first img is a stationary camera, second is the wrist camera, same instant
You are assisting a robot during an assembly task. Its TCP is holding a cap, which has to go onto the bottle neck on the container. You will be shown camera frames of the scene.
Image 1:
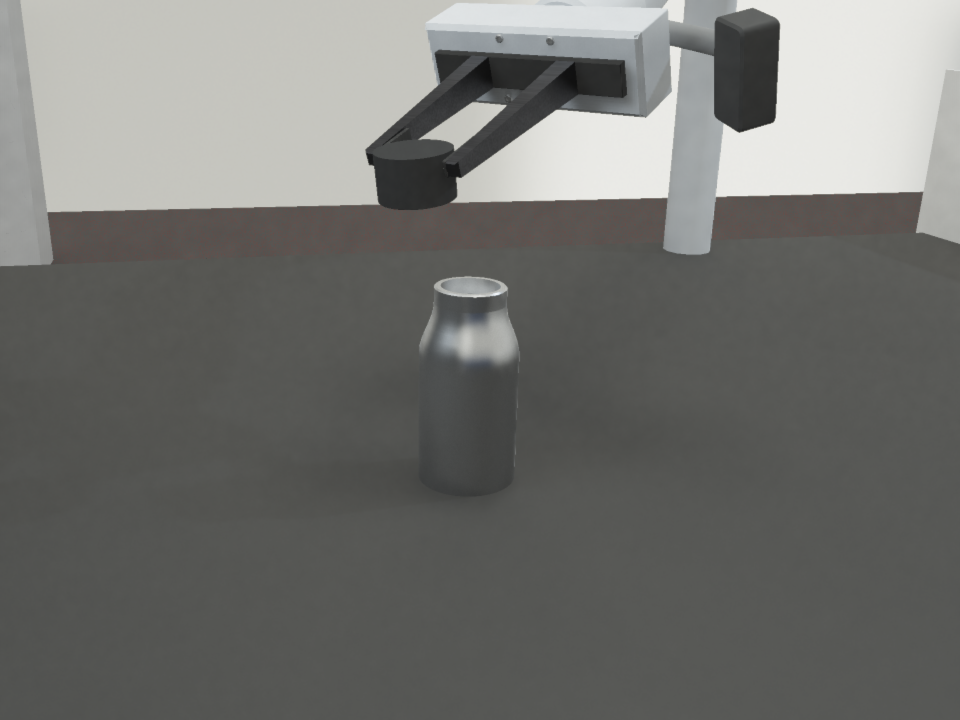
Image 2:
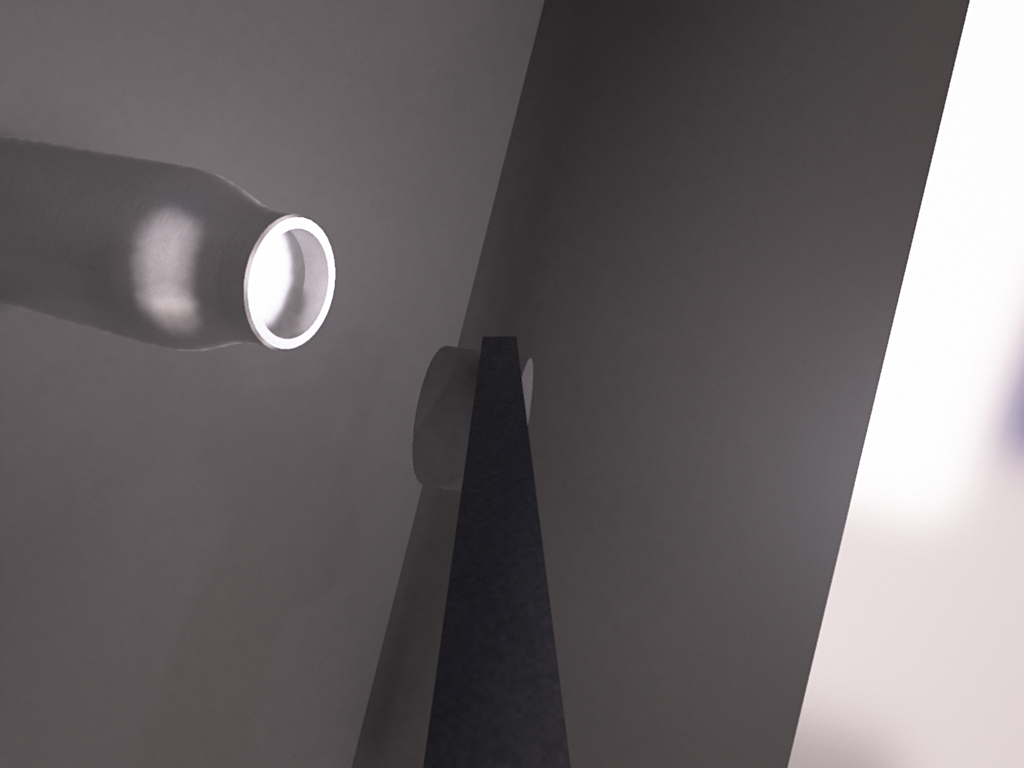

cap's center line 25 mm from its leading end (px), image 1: [413, 150]
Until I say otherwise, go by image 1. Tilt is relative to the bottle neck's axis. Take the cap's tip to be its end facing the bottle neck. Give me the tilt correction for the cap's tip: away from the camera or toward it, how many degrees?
Toward the camera, 7°
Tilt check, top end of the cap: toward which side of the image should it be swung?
Right
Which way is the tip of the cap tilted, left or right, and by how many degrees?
Right, 5 degrees
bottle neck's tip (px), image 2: [295, 284]
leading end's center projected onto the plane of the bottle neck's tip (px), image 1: [417, 274]
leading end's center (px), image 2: [435, 414]
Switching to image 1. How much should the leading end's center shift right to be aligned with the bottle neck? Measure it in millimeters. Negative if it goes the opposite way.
27.8
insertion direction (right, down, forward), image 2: [-0.94, -0.23, 0.25]
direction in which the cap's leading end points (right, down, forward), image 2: [-0.98, -0.15, 0.14]
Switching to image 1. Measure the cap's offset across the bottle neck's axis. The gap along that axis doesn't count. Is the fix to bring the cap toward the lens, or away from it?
Toward the lens, 20.3 mm.
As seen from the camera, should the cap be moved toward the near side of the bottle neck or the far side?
near
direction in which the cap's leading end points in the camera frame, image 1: [0.06, 0.89, 0.44]
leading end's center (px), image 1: [417, 198]
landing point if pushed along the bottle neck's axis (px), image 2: [317, 382]
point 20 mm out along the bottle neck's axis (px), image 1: [471, 247]
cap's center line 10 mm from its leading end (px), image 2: [468, 420]
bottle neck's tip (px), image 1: [470, 285]
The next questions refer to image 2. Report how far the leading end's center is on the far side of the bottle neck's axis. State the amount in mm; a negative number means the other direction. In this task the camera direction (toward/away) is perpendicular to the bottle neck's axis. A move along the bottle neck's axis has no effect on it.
22.0
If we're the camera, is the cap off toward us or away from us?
away from us
